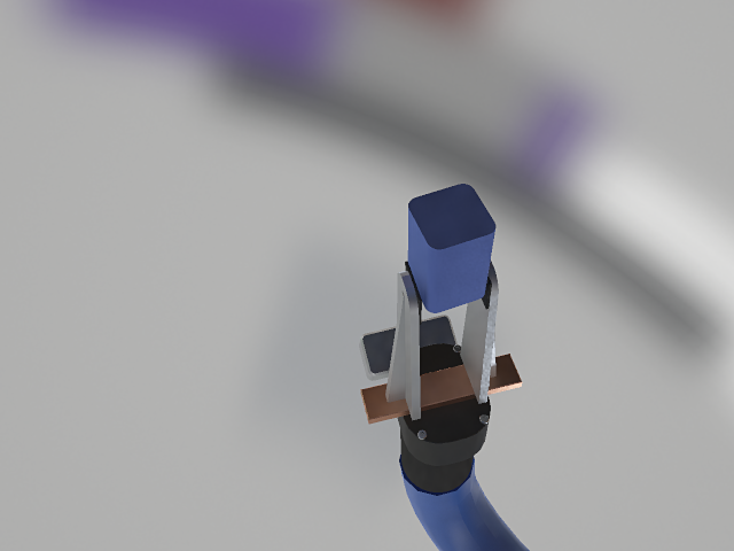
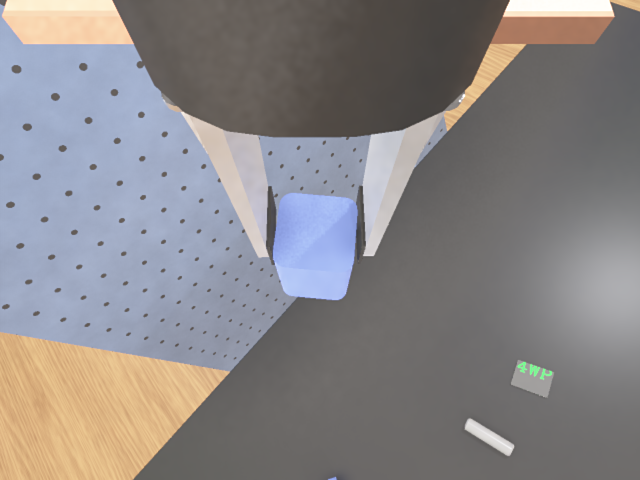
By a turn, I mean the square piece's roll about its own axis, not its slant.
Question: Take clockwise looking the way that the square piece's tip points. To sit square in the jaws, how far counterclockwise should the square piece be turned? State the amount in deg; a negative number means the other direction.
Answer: 6

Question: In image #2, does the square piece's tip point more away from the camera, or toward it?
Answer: Away

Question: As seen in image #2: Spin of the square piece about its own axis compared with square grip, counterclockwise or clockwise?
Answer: Clockwise

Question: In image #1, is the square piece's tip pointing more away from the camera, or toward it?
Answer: Toward
